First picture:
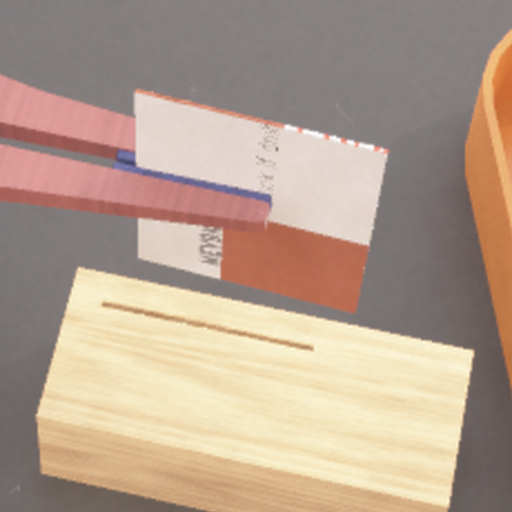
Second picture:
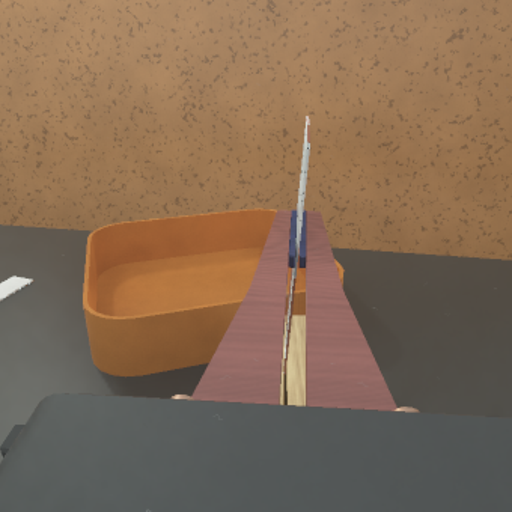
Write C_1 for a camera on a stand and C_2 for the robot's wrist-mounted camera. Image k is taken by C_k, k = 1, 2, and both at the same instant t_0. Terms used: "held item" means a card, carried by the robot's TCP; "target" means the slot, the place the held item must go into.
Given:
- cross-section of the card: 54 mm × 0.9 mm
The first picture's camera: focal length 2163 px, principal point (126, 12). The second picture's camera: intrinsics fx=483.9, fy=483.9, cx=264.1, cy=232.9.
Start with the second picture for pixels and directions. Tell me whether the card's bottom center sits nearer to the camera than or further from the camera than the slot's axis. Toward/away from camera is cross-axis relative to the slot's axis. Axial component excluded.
further
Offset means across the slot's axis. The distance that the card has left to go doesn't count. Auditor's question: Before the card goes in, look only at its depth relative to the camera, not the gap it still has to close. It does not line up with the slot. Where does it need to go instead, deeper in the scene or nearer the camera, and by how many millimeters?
Nearer the camera, 9.1 mm
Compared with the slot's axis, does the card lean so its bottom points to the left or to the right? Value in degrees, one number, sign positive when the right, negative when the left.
-4
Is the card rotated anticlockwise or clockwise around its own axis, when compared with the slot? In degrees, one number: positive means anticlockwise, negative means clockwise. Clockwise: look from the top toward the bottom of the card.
-3
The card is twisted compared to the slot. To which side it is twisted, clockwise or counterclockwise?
Clockwise
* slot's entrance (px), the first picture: (206, 325)
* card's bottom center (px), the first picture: (246, 284)
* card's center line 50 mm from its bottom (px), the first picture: (254, 195)
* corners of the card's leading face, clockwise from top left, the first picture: (145, 256), (350, 309), (349, 312), (144, 259)
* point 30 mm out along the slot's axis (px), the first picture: (210, 270)
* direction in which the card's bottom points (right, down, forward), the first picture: [0.01, 0.50, 0.86]
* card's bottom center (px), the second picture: (287, 333)
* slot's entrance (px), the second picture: (285, 399)
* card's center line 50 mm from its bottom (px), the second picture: (298, 222)
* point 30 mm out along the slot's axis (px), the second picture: (286, 339)
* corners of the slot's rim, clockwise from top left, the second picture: (283, 360), (286, 360), (288, 448), (284, 448)
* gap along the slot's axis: 27.1 mm
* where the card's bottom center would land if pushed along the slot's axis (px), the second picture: (285, 385)
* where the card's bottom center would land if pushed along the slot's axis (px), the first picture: (241, 333)
